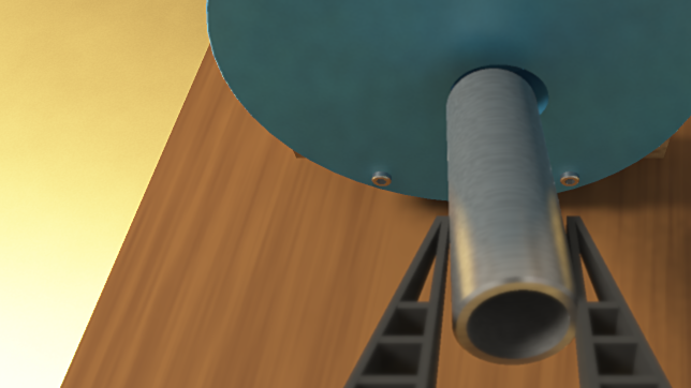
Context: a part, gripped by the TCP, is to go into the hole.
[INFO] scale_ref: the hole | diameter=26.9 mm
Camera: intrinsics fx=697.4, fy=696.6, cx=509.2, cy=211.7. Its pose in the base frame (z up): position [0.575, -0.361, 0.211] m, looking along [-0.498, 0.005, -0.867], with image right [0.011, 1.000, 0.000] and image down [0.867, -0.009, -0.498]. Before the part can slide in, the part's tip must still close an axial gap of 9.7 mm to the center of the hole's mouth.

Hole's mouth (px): (499, 98)
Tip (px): (491, 109)
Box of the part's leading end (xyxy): [446, 68, 536, 146]
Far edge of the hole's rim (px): (498, 127)
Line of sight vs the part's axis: 31.5°
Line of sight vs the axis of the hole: 50.9°
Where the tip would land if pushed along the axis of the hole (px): (492, 80)
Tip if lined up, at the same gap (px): (499, 127)
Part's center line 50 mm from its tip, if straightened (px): (488, 289)

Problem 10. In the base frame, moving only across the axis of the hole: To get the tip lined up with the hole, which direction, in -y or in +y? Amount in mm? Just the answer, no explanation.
+y, 2 mm

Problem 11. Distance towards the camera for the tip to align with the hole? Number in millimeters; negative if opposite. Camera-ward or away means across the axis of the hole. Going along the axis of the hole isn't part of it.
-7

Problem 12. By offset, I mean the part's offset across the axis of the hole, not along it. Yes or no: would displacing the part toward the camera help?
No

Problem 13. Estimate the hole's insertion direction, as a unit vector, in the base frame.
[-1.00, 0.01, 0.00]

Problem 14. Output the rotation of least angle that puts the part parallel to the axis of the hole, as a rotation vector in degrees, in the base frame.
[0, 20, -5]

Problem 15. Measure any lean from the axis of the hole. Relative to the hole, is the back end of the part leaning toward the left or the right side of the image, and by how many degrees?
Toward the right side, 4.3 degrees

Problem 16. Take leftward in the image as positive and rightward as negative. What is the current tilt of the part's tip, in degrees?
4.3°

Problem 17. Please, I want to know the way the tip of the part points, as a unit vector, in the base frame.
[-0.93, -0.07, -0.35]

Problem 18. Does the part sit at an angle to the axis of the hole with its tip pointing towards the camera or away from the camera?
Away

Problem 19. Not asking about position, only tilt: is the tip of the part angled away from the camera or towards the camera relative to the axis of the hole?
Away
